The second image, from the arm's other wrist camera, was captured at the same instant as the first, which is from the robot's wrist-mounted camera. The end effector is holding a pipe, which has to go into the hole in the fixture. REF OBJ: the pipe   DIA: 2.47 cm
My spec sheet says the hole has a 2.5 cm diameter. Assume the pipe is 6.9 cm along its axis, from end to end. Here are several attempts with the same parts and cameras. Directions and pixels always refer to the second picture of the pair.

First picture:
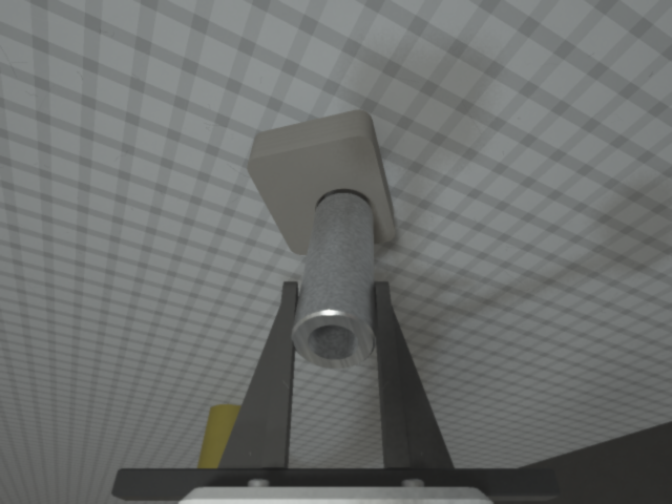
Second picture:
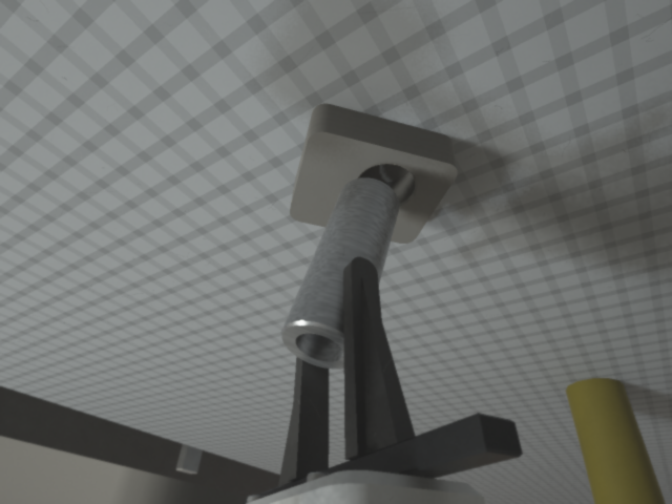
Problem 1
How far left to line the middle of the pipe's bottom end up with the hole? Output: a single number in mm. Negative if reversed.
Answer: -7.0
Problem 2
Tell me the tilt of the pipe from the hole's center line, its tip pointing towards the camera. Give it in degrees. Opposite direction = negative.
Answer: -6
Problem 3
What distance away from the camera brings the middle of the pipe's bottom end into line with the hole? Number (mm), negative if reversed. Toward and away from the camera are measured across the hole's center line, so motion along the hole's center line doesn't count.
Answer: 4.8
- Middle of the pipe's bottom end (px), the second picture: [369, 202]
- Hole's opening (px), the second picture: [385, 187]

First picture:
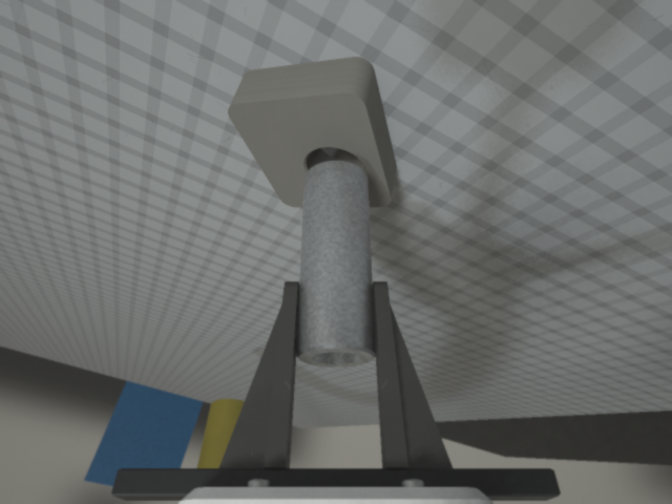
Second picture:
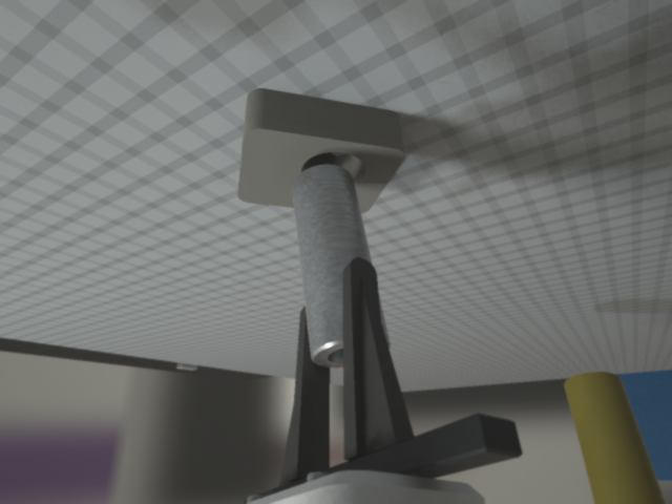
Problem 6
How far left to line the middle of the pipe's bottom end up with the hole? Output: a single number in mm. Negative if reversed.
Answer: -4.3
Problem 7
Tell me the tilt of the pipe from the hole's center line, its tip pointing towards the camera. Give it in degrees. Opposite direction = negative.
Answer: -9
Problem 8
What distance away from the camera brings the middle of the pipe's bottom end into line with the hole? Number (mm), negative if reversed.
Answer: 5.7
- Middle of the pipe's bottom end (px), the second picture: [323, 187]
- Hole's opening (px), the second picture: [333, 171]

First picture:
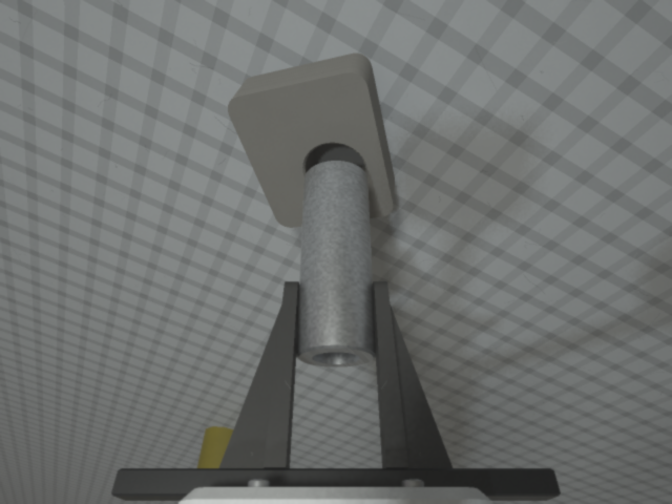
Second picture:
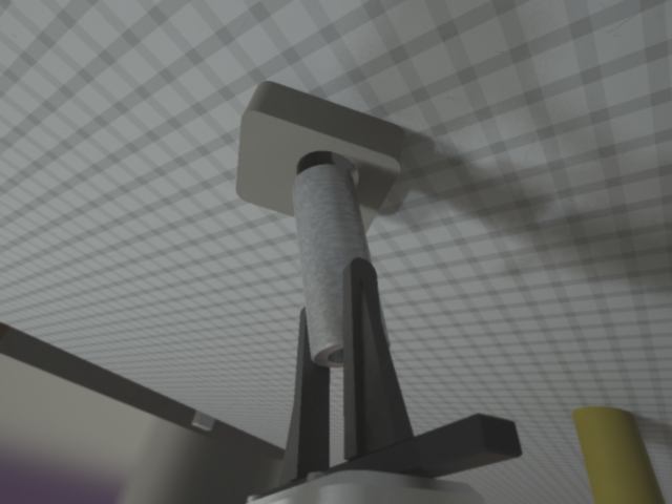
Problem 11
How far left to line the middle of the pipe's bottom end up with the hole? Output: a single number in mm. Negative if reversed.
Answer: -0.7
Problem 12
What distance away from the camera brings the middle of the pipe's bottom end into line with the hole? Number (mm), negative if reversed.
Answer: 1.8
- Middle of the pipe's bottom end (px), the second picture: [323, 187]
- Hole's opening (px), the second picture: [328, 175]

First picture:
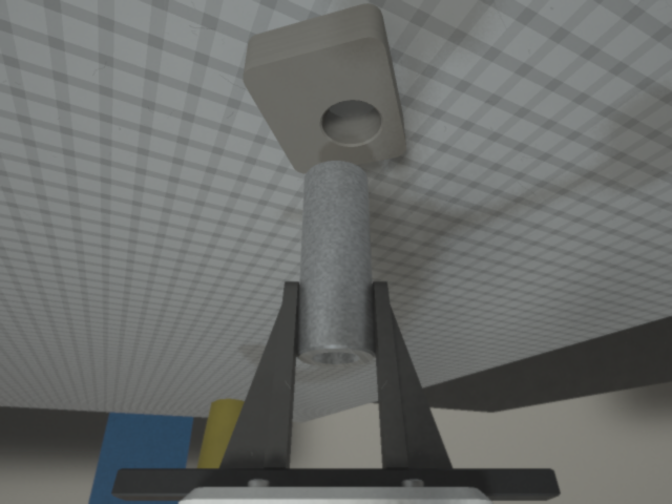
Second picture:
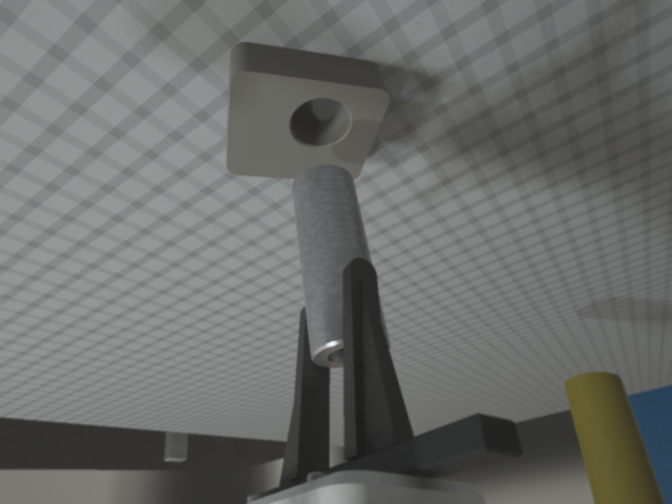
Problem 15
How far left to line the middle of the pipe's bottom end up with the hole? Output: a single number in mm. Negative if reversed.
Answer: -3.6
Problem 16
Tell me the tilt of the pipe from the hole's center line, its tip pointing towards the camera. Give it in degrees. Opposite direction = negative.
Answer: 0
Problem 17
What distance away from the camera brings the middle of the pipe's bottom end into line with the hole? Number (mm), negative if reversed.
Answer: -5.5
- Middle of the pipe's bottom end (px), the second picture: [323, 187]
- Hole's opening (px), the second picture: [320, 124]

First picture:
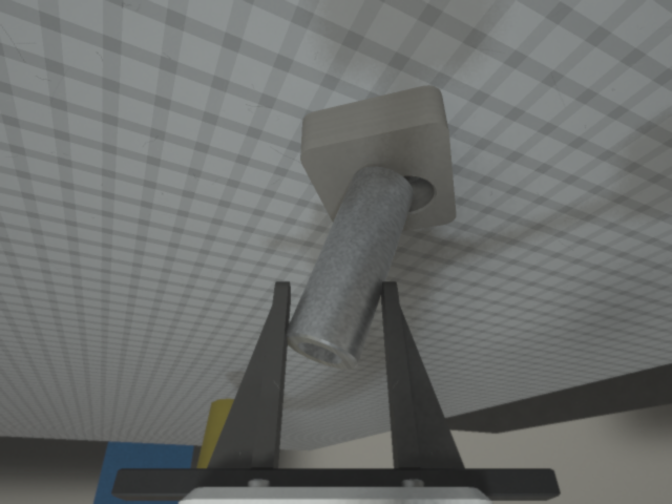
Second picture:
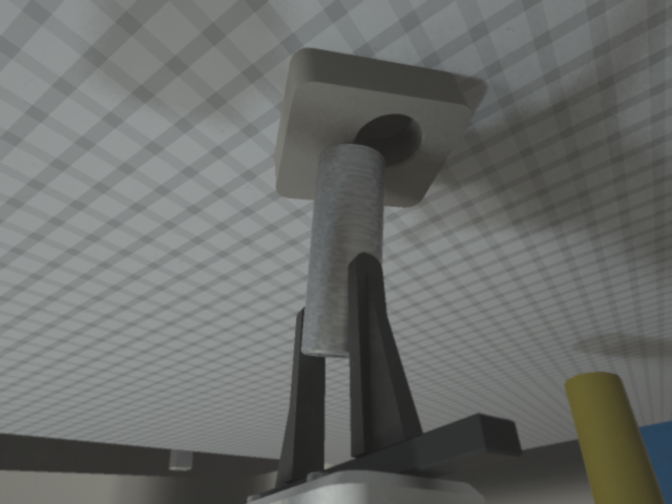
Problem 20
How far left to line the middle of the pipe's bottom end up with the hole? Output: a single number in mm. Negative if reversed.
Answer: -14.6
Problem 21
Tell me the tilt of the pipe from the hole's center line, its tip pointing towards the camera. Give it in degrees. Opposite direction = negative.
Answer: 15
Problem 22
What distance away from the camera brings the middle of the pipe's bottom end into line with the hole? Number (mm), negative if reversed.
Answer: -0.2
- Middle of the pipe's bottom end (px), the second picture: [351, 162]
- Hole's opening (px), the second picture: [388, 143]

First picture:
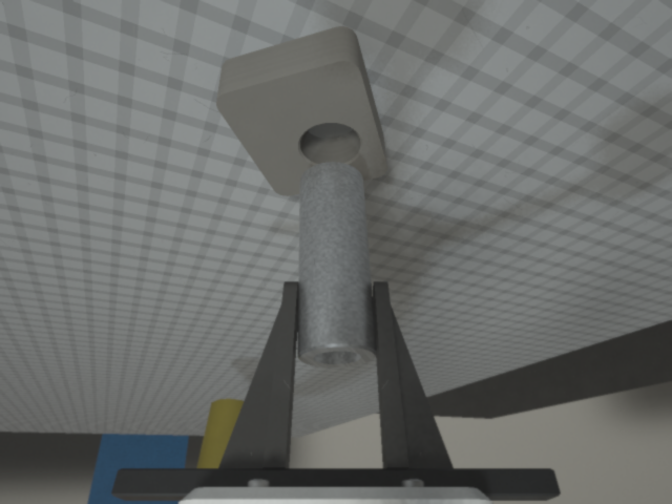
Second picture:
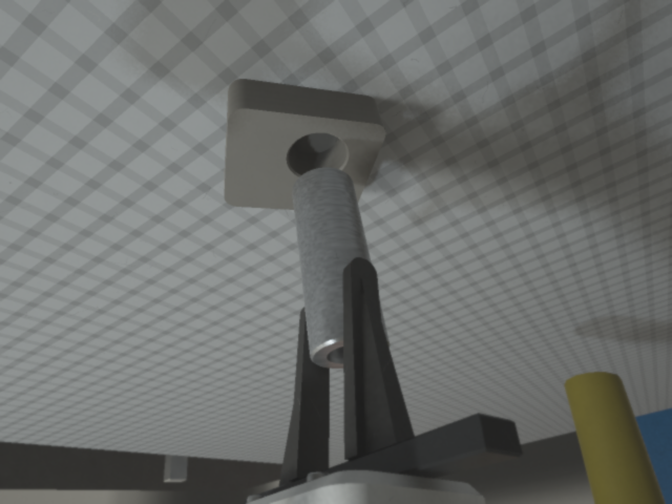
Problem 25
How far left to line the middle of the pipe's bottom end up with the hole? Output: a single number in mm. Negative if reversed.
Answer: -0.1
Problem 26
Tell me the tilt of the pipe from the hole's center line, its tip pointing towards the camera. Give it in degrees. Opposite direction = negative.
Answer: 0
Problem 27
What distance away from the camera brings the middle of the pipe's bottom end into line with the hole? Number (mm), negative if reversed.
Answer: 0.1
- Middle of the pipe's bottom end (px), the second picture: [323, 190]
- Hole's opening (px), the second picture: [317, 157]
